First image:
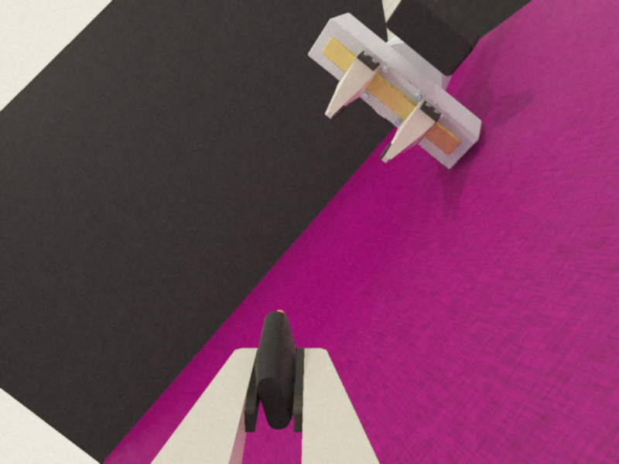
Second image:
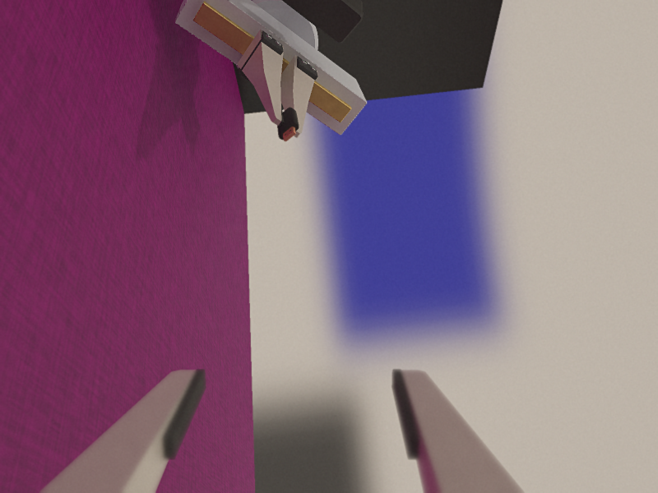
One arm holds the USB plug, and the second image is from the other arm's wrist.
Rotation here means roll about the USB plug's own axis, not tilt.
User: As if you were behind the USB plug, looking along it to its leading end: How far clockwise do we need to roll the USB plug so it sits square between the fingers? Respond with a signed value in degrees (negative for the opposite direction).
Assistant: 14
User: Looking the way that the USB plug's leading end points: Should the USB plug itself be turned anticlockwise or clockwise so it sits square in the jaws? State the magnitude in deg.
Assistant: 14° clockwise
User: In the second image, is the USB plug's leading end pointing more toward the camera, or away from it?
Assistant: toward
